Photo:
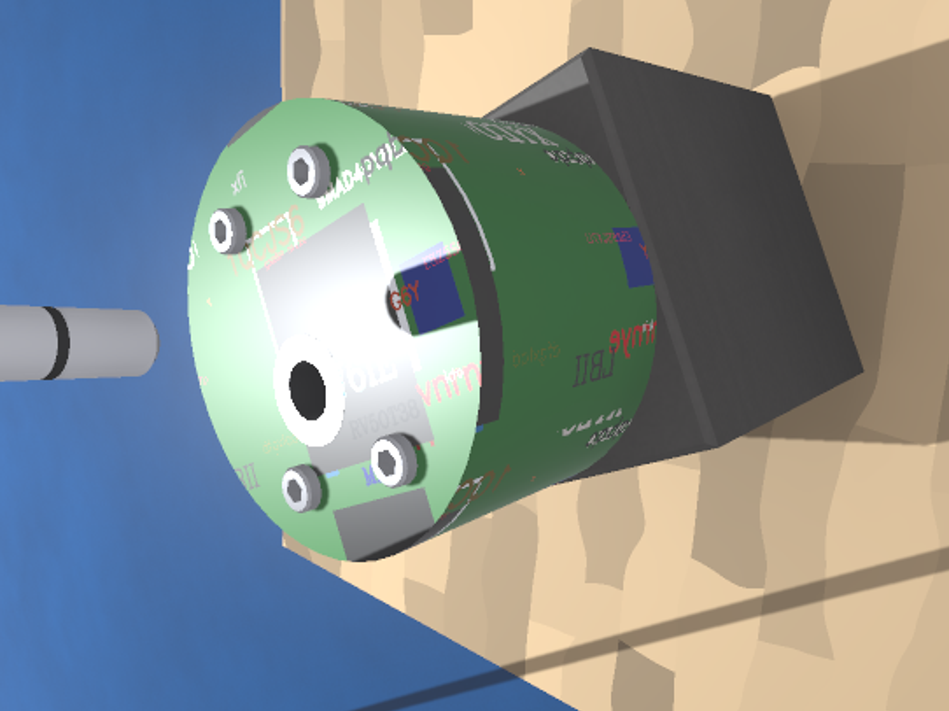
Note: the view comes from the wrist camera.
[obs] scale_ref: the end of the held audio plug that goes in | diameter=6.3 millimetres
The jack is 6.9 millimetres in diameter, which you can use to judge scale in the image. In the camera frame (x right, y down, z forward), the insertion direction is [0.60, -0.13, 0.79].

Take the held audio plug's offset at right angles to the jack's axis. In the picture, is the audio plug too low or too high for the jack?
It's too high in the picture.

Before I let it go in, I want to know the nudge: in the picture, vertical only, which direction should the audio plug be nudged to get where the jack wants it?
Down

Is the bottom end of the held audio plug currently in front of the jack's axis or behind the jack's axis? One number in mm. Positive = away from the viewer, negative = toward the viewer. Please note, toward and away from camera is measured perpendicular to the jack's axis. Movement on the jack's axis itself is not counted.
1

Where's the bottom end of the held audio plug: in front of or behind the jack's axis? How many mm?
Behind, 1 mm

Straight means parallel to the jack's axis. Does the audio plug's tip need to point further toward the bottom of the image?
No

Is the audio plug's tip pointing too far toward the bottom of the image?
Yes

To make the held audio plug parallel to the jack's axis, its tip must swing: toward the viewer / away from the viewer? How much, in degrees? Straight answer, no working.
Toward, 8.8°
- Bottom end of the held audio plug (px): [145, 343]
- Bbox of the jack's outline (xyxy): [289, 360, 327, 420]
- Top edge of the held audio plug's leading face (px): [143, 320]
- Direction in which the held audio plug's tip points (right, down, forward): [0.49, 0.00, 0.87]
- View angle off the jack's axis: 55.6°
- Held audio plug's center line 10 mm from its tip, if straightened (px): [30, 358]
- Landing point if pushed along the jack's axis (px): [289, 324]
